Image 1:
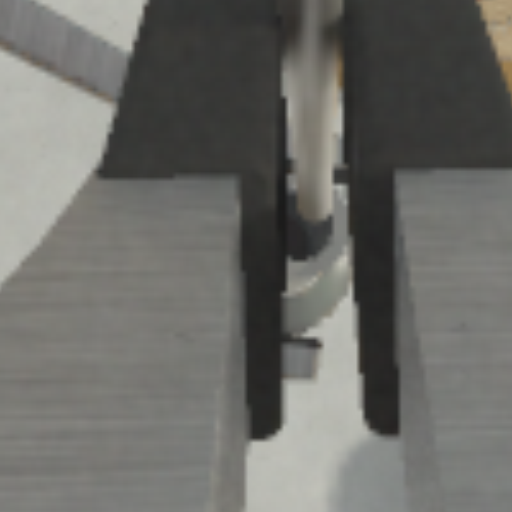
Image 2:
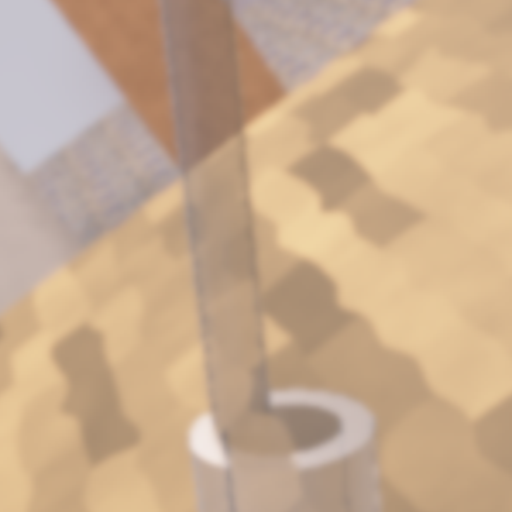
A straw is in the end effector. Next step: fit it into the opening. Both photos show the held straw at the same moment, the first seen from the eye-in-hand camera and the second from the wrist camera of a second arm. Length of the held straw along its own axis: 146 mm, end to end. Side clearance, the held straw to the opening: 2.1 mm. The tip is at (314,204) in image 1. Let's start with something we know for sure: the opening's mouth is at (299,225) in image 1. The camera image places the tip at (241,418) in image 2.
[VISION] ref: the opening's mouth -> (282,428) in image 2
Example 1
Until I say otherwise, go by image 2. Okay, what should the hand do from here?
Swing the straw's rear end 6° to the far side, pivoting on its tip. Shift the straw 2.8 mm right and 1.7 mm to the near side. Then guide it straight in.
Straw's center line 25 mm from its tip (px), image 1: (314,176)
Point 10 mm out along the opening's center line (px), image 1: (306,216)
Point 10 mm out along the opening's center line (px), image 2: (270,298)
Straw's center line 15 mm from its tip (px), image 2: (221,228)
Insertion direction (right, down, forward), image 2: [0.05, 0.91, 0.41]
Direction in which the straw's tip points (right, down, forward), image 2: [0.04, 0.87, 0.50]
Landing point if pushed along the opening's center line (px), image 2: (242,422)
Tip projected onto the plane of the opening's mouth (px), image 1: (314,204)
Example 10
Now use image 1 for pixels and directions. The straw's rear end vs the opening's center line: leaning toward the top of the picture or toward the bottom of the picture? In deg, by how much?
1° up
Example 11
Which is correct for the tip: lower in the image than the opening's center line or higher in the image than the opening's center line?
Higher
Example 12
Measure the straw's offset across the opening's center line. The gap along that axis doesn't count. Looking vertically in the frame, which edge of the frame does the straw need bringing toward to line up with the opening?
The bottom edge
